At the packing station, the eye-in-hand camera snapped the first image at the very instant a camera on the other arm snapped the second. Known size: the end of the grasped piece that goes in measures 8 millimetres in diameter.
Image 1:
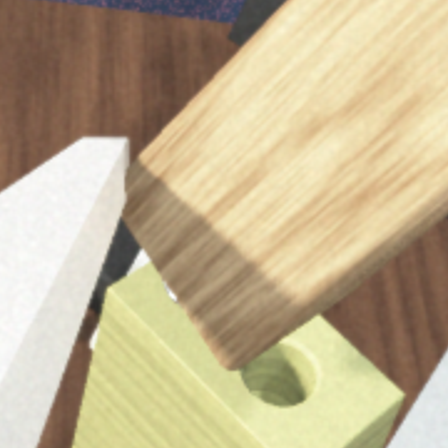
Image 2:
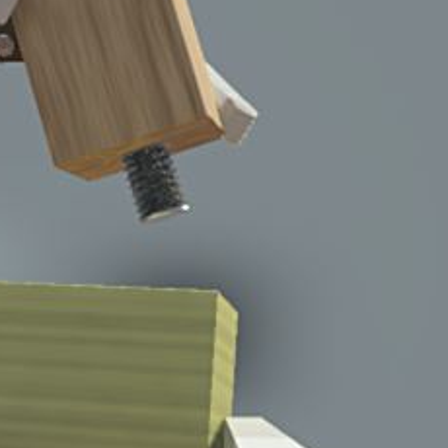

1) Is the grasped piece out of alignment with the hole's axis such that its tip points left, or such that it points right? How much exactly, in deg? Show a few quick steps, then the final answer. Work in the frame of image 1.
Tip at (189,281)
30 mm back along its center line: (332,151)
If it were straight, that would be at (239,99)
The difference has a component of 104.2 px right
At about 9.68 px/mm, that's 104.2 / 9.68 = 10.8 mm
Its back end leans asin(10.8 / 30) = 21° that way, so its tip points left
Answer: 21° left
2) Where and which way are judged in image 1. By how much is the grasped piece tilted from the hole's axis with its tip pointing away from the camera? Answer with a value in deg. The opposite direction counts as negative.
2
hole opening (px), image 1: (280,371)
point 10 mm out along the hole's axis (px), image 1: (298,320)
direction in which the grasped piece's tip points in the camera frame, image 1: [-0.53, 0.60, 0.60]
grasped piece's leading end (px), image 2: (164,217)
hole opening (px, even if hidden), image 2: (76,295)
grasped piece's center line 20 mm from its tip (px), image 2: (127,92)
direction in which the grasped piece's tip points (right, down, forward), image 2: [0.28, 0.95, -0.11]
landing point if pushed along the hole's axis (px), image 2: (157,308)
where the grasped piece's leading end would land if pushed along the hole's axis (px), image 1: (170,353)
